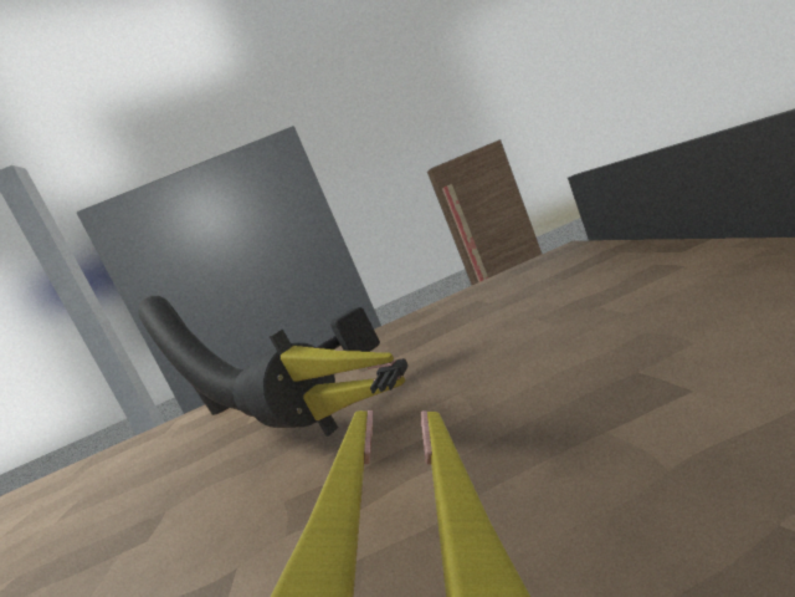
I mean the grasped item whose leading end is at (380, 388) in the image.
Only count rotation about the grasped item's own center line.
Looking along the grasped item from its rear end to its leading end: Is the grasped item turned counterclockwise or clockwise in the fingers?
counterclockwise
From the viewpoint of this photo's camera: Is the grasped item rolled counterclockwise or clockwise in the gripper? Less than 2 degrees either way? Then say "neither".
clockwise
